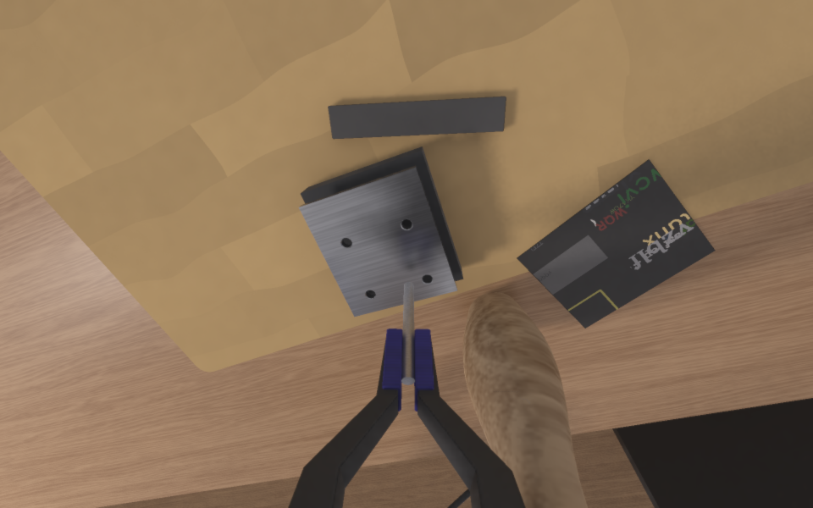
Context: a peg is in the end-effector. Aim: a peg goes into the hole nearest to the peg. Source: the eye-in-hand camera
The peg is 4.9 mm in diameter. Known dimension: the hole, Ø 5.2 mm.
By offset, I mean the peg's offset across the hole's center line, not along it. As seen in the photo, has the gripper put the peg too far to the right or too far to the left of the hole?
It has put it too far to the left.
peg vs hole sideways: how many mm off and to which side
9 mm, left
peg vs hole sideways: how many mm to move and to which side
9 mm, right
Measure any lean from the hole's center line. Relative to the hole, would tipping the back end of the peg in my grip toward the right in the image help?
No
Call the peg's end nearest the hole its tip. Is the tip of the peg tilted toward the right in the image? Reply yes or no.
no
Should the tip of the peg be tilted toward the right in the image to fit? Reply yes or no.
yes
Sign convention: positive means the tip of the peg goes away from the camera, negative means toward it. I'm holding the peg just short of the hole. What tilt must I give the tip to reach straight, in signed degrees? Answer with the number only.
9
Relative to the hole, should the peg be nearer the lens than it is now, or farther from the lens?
Farther
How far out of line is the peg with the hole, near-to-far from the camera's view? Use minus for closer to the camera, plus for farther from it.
-2 mm
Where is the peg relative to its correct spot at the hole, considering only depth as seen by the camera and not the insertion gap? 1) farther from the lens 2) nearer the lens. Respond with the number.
2
